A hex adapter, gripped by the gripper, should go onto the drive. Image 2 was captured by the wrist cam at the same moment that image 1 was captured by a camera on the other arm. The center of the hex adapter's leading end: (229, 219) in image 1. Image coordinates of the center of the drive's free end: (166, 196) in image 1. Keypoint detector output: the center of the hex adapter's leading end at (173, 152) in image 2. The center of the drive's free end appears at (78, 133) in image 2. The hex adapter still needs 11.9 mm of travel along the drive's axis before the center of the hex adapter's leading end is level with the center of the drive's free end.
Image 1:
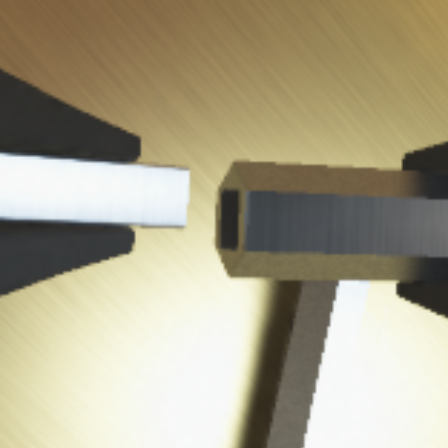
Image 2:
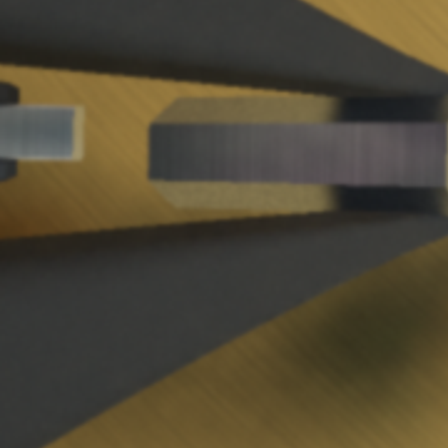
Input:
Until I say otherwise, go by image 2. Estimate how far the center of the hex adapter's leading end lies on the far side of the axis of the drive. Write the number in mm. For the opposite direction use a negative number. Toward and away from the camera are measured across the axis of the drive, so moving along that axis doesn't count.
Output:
1.8
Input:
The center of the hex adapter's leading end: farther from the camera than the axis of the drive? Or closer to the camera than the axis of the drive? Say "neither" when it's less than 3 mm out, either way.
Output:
neither
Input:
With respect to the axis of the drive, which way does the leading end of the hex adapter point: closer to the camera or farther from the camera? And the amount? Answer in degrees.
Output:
Farther, 30°
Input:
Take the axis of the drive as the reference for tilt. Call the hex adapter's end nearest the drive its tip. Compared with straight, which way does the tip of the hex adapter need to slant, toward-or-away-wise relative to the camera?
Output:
Toward the camera
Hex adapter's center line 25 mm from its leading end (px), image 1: (431, 227)
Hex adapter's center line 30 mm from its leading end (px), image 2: (390, 154)
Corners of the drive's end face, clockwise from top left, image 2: (74, 105), (84, 106), (82, 159), (72, 161)
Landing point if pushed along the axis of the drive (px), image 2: (80, 150)
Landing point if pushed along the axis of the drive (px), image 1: (153, 215)
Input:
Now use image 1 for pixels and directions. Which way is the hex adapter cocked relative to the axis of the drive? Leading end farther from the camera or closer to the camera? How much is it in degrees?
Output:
Farther, 30°
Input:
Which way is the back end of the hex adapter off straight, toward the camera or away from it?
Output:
Toward the camera, by 30°.
